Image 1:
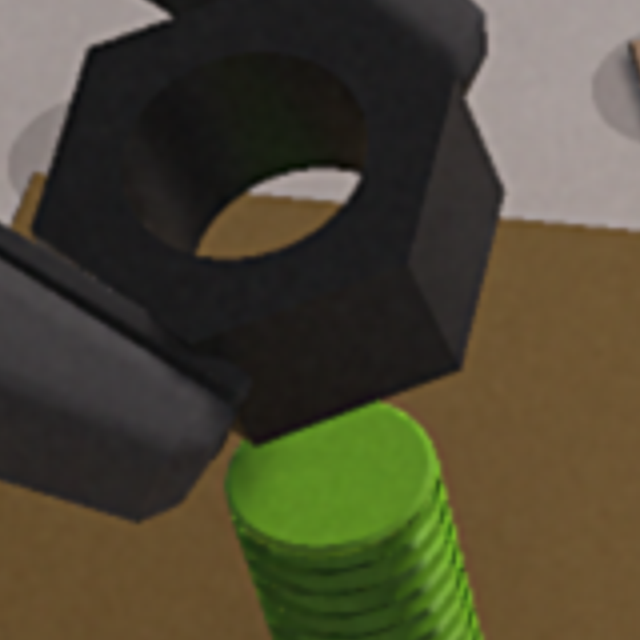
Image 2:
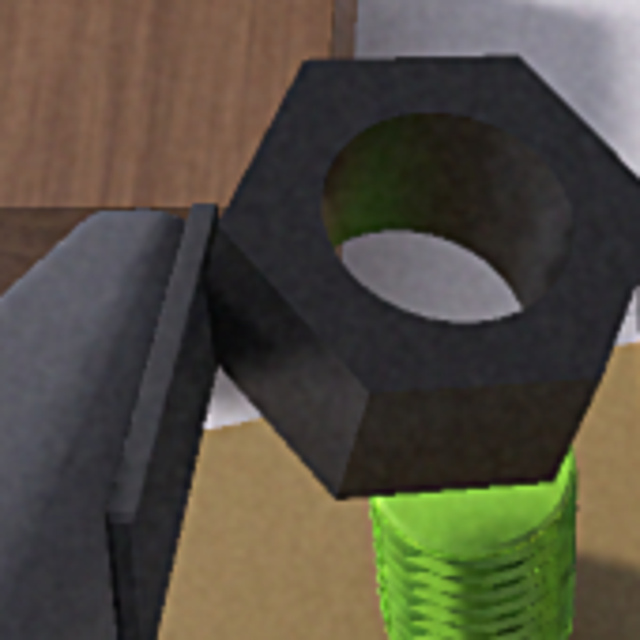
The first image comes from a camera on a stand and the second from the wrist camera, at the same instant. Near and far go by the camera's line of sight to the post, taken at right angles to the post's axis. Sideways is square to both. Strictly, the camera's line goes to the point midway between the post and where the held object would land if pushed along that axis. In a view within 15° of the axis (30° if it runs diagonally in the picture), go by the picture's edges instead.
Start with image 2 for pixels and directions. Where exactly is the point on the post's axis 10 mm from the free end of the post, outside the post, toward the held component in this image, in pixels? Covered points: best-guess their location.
(469, 388)
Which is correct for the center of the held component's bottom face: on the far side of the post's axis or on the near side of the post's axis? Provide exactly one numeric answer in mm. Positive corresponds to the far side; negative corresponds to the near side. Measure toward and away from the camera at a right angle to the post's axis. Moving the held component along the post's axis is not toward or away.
0
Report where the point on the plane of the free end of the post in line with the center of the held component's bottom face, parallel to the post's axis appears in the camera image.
(420, 460)
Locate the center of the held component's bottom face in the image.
(411, 329)
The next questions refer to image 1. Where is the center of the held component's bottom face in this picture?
(307, 267)
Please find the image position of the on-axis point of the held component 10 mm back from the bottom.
(262, 184)
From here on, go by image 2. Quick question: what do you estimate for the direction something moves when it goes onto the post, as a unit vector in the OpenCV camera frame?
[-0.01, 0.58, 0.81]
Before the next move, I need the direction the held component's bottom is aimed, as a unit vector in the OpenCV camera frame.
[-0.23, 0.56, 0.79]
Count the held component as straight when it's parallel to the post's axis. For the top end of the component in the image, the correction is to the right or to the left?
left
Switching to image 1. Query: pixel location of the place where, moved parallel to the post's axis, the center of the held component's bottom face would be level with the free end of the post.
(354, 434)
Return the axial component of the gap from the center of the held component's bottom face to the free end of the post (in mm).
17
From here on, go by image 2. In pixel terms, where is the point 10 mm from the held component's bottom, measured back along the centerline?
(438, 246)
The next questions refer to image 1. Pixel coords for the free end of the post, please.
(329, 470)
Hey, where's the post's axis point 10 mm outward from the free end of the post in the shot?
(301, 377)
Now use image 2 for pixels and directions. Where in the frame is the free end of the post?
(472, 461)
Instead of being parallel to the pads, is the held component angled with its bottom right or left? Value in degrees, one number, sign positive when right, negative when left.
-13
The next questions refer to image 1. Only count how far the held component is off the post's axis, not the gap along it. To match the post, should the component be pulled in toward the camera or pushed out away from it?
Pulled in
